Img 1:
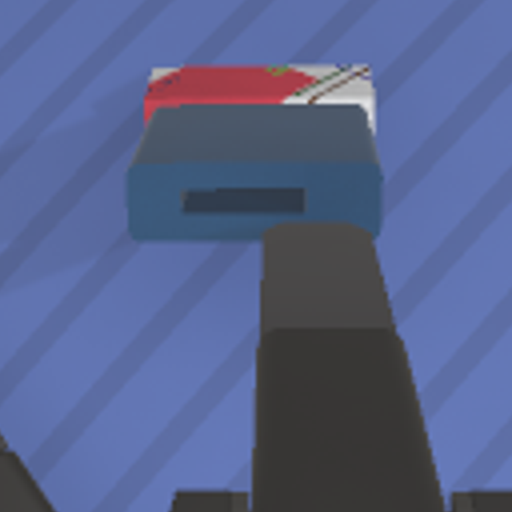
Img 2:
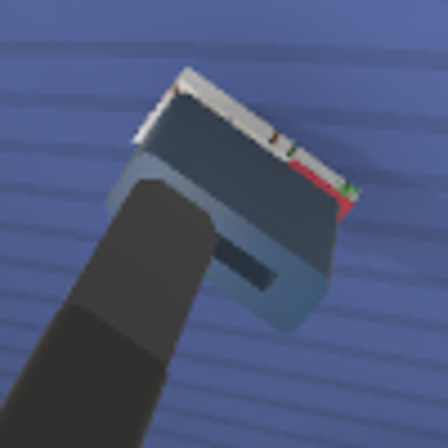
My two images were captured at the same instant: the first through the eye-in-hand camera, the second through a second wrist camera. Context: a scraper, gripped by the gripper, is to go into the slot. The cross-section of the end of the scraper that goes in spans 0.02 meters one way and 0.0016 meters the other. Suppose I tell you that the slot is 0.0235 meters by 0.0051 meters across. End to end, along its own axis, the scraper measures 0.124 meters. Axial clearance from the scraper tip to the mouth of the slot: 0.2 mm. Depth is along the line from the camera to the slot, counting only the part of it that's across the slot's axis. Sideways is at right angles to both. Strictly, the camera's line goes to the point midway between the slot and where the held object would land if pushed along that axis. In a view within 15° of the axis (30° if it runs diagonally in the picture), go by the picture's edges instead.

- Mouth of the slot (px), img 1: [242, 201]
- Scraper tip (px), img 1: [315, 223]
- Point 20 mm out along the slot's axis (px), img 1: [238, 236]
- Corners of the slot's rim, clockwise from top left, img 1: [180, 189], [305, 188], [304, 213], [181, 214]
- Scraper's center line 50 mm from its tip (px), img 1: [326, 317]
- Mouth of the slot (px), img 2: [225, 252]
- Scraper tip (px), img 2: [183, 197]
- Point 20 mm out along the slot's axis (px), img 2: [213, 291]
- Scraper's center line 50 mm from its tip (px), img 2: [128, 307]
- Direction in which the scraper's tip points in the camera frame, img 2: [0.04, -0.51, 0.86]
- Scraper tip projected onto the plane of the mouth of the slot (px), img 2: [183, 197]
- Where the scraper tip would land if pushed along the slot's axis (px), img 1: [315, 223]
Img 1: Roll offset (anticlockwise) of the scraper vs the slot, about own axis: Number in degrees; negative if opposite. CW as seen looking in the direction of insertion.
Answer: 0.0
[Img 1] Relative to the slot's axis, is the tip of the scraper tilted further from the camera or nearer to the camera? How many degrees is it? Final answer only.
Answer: Further, 2.8 degrees
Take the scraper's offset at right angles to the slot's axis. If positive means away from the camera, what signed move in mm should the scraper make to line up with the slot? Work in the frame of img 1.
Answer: -4.2 mm
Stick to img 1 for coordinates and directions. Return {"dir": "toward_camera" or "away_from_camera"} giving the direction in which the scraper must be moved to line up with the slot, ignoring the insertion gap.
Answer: {"dir": "toward_camera"}
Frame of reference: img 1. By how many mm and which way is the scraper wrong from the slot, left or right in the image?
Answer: 13.9 mm right
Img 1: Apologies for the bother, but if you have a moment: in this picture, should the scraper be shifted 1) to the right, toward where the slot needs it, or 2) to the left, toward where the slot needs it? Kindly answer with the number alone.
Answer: 2
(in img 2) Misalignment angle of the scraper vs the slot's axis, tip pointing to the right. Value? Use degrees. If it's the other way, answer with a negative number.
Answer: 1.3
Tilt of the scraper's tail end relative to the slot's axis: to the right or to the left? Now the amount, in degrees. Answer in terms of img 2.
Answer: Left, 1.3 degrees
